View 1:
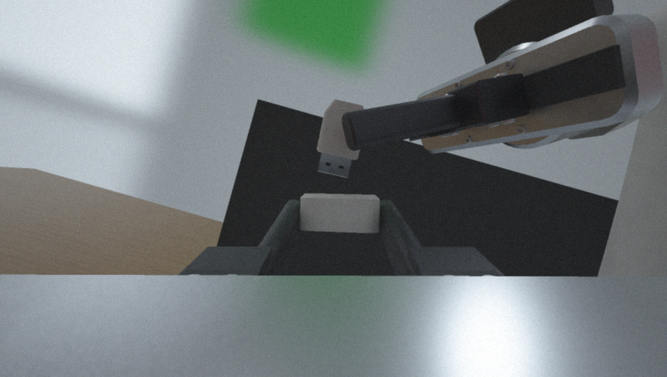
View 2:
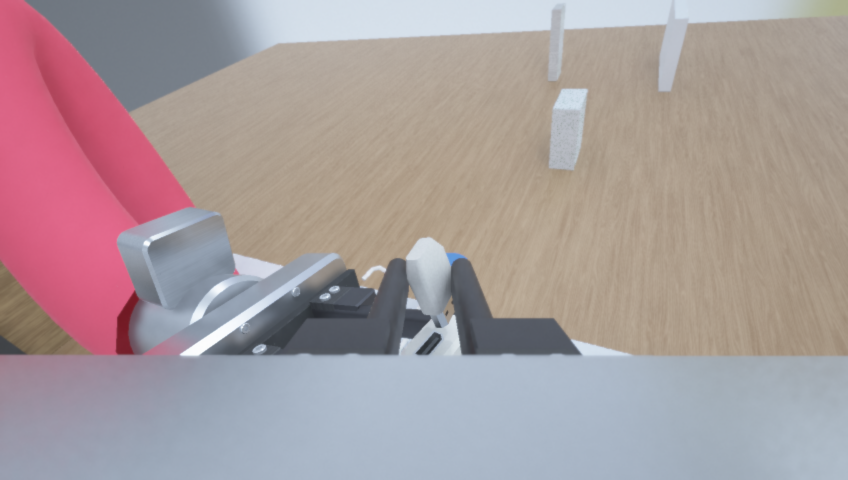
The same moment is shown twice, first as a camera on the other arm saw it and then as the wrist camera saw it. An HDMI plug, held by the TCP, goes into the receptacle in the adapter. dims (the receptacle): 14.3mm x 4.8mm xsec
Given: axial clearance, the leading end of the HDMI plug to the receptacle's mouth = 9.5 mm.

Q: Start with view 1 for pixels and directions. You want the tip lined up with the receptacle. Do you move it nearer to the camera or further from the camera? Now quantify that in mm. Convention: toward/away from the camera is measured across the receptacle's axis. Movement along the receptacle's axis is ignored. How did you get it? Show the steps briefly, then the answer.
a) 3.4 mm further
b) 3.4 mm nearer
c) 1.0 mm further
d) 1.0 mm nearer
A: View 1: tip at [332, 173], receptacle at [351, 194]
View 2: tip at [448, 315], receptacle at [430, 344]
Let g be the gap along the axis, d the offset away from view 1's camera, and s the offset to the right in view 1
s ≈ -8.5 mm
In view 1 it looks 9.5 mm out along the axis: 1.0 g - 0.02 d = 9.5
In view 2 it looks 6.7 mm across the axis (right is positive): 0.9 d - 0.43 s = 6.7
Solving: g = 9.6 mm, d = 3.4 mm
So: b
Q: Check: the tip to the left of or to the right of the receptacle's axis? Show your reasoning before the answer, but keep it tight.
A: Tip at [332, 173], receptacle at [351, 194]
Gap along the axis ≈ 9.5 mm
Pushed straight in, it lands at [332, 194]
Its miss has a component of 18.7 px to the left
Scale that way ≈ 2.2 px/mm
Offset = 18.7 / 2.2 = 8.5 mm
So: left
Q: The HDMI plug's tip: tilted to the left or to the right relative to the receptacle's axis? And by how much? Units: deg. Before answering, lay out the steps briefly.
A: Tip at [332, 173]
30 mm back along its center line: [347, 108]
If it were straight, that would be at [334, 109]
The difference has a component of 13.3 px to the right
At about 2.22 px/mm, that's 13.3 / 2.22 = 6.0 mm
Its back end leans asin(6.0 / 30) = 12° that way, so its tip points to the left
So: 12° left
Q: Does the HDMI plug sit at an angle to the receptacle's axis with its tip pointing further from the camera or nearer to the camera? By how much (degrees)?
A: 17° further
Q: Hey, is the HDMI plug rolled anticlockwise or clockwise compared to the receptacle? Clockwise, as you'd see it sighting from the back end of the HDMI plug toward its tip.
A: anticlockwise
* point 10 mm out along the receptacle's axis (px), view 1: [351, 172]
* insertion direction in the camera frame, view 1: [-0.02, 1.00, -0.03]
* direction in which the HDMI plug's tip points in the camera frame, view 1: [-0.21, 0.94, 0.25]
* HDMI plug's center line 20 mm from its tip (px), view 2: [431, 275]
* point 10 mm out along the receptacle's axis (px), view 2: [430, 324]
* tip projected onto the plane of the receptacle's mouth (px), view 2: [447, 334]
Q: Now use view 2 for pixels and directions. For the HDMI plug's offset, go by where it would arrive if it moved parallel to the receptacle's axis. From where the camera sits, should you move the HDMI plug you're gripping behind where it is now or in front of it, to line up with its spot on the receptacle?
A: In front
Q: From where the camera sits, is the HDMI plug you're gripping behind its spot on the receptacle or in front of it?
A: Behind
